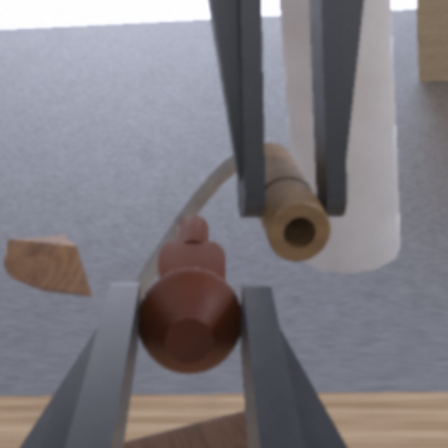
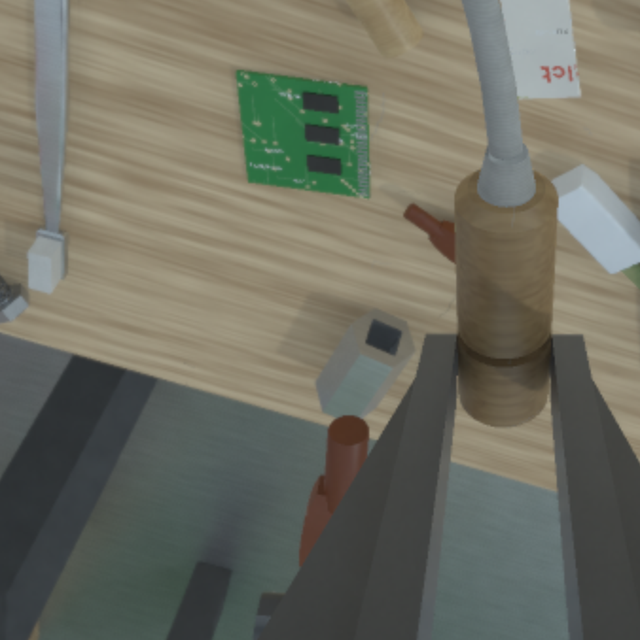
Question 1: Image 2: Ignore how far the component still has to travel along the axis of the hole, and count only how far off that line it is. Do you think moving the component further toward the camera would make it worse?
Yes
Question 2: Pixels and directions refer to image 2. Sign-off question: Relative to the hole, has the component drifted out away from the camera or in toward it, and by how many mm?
In toward the camera, 1 mm
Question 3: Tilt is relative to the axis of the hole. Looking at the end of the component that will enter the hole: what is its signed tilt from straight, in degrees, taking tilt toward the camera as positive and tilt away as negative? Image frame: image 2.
-4°
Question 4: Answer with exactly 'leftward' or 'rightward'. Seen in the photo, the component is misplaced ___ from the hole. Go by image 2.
leftward
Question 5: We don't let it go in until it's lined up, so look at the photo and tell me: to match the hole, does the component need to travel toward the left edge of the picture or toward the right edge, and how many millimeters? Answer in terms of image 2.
Toward the right edge, 23 mm
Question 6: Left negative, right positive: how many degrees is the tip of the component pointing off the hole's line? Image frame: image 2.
7°
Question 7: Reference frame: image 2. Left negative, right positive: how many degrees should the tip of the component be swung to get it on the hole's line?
-7°
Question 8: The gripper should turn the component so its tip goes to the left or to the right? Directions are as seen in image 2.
So the tip goes to the left.
